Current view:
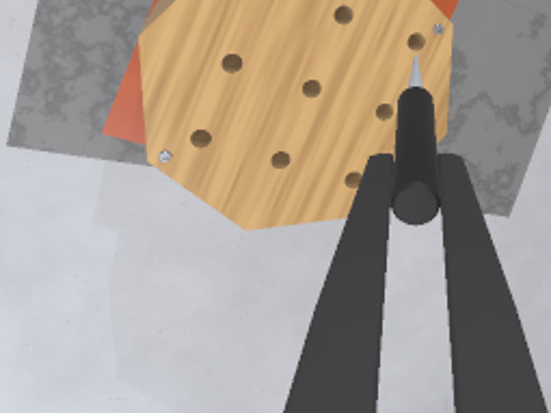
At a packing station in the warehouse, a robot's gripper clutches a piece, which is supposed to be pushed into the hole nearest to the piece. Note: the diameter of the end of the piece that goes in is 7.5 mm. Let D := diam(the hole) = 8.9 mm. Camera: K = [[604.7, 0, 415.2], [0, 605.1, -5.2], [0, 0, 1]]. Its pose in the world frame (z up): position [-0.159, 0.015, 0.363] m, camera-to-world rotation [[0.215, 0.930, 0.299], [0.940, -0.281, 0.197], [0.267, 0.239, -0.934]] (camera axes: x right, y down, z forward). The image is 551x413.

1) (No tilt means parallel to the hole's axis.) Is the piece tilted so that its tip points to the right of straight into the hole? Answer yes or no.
yes
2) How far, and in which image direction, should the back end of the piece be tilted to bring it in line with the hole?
15° to the right
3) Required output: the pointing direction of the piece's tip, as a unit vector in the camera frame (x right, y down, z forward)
[0.00, -0.25, 0.97]
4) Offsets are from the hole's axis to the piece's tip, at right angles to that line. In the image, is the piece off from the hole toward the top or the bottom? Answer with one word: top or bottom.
bottom
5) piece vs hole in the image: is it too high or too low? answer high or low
low
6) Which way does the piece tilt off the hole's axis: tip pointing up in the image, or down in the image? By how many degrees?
0°
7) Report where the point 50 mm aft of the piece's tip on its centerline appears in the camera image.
[415, 103]
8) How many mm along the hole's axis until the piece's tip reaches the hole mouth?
14.3 mm
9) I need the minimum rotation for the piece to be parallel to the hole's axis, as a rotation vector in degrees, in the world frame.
[-15, 3, 0]
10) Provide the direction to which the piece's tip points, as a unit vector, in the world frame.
[0.06, 0.26, -0.96]
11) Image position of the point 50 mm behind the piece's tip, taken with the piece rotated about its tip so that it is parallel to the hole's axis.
[451, 101]
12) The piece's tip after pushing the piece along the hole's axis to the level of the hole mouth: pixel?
[407, 46]
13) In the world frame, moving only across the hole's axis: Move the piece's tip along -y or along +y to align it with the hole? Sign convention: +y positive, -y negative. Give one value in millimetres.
4.6
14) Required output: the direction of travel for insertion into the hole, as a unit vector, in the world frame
[0.00, 0.00, -1.00]
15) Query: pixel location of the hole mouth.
[416, 41]
